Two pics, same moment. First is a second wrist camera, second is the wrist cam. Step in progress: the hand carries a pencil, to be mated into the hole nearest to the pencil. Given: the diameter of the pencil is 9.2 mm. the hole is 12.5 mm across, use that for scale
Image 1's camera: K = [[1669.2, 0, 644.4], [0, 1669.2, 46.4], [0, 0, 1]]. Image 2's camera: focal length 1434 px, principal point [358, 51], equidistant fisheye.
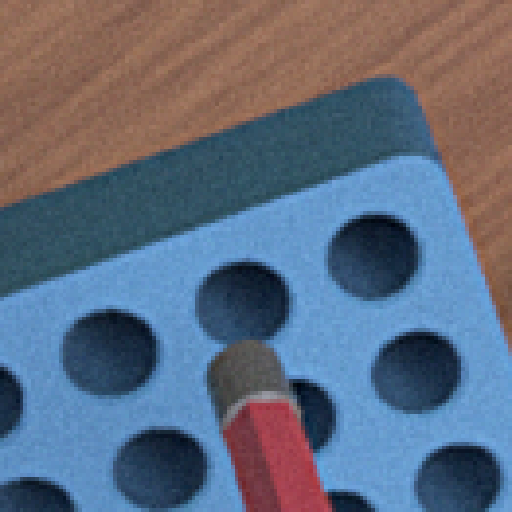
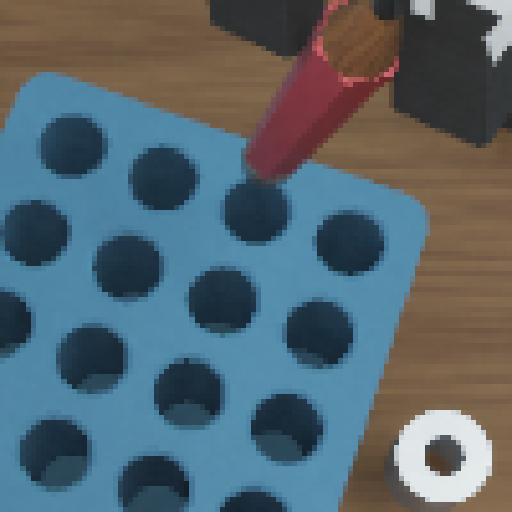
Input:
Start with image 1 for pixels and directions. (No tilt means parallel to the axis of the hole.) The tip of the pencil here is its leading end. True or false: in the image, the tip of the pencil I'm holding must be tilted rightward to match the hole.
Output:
True

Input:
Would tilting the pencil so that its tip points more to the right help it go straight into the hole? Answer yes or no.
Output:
yes

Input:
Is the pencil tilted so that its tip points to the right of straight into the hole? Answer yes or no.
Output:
no

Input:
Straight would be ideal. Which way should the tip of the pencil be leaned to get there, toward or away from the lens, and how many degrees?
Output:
Away from the lens, 10.2°

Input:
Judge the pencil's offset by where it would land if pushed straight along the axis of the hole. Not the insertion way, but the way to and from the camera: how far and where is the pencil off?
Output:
1.1 mm too close to the camera
